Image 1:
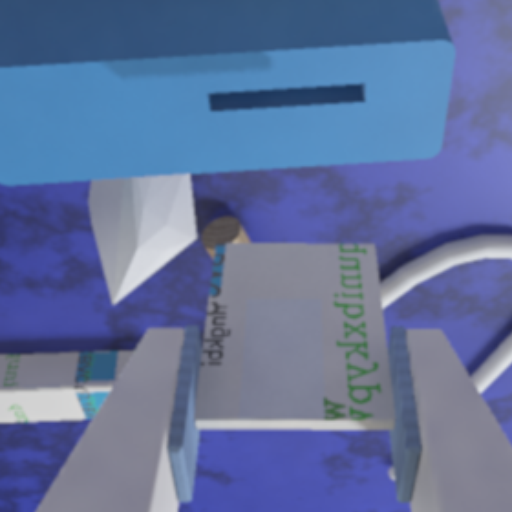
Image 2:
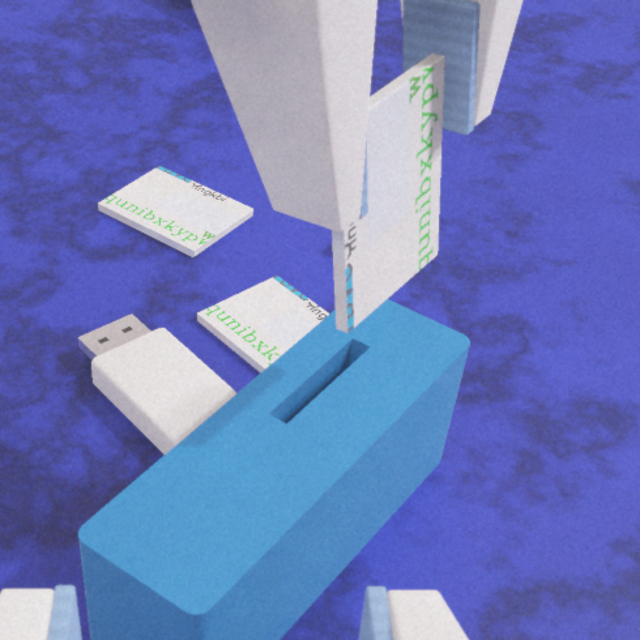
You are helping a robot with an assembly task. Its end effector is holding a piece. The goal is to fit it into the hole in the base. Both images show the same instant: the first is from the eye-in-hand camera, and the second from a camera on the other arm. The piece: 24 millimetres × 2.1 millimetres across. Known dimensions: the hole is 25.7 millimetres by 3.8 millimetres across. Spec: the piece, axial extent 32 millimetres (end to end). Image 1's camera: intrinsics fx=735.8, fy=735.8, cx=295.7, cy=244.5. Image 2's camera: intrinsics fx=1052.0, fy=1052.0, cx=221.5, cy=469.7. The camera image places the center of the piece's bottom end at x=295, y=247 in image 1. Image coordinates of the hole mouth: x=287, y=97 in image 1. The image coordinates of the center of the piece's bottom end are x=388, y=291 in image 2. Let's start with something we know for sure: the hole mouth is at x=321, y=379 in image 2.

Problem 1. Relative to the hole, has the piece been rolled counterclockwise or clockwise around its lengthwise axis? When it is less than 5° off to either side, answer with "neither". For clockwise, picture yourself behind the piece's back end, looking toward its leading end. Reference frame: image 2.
neither
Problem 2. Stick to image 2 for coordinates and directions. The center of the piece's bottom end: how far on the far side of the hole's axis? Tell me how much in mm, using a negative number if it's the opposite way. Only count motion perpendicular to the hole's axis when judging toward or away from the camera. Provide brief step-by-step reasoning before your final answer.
Image 2: leading end at x=388, y=291, hole at x=321, y=379
Image 1: leading end at x=295, y=247, hole at x=287, y=97
Let g be the gap along the axis, d the offset away from image 2's camera, and s the offset to the right in image 2
s ≈ 8.7 mm
In image 2 it looks 14.5 mm out along the axis: 0.75 g + 0.66 d - 0.02 s = 14.5
In image 1 it looks 22.4 mm out along the axis: 0.61 g - 0.36 d + 0.71 s = 22.4
Solving: g = 23.8 mm, d = -4.8 mm
=> -4.8
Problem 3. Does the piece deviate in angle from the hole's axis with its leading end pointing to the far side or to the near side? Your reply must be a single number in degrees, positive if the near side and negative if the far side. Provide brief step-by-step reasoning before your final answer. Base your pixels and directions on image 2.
If it were straight, the piece would be seen about 54° from end-on
It's seen about 55° from end-on
Its back end leans 55 - 54 = 1° to the far side, so its leading end points to the near side
=> 1
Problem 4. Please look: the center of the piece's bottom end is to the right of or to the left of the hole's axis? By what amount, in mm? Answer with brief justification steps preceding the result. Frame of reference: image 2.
Leading end at x=388, y=291, hole at x=321, y=379
Gap along the axis ≈ 23.9 mm
Pushed straight in, it lands at x=368, y=405
Its miss has a component of 51.0 px right
Scale that way ≈ 5.88 px/mm
Offset = 51.0 / 5.88 = 8.7 mm
=> Right, 8.7 mm
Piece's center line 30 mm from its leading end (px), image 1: x=294, y=411
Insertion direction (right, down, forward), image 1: [-0.05, -0.75, 0.66]
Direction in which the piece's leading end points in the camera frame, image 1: [0.00, -0.66, 0.75]
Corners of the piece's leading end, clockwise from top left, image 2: x=336, y=329, x=426, y=251, x=437, y=255, x=347, y=334
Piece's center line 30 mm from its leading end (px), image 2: x=388, y=103
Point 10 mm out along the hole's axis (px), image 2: x=326, y=334
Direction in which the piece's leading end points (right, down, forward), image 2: [0.11, 0.71, 0.69]
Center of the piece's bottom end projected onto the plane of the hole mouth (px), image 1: x=288, y=144
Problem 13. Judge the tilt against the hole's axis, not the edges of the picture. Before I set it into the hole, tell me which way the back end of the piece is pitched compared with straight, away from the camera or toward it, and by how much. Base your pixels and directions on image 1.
Toward the camera by 8°
